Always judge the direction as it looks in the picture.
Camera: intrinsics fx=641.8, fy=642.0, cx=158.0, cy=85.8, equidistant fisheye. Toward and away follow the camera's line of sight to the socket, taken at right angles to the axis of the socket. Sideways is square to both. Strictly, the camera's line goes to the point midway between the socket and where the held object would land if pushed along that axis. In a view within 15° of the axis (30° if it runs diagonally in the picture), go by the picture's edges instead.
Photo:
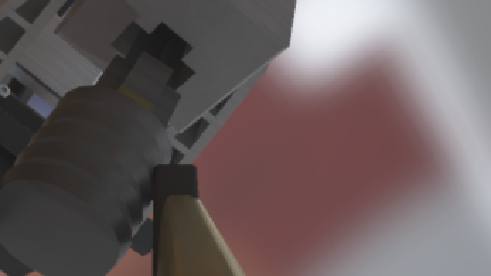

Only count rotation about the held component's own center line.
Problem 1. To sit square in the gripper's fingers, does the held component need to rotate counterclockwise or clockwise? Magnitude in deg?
28.1° counterclockwise
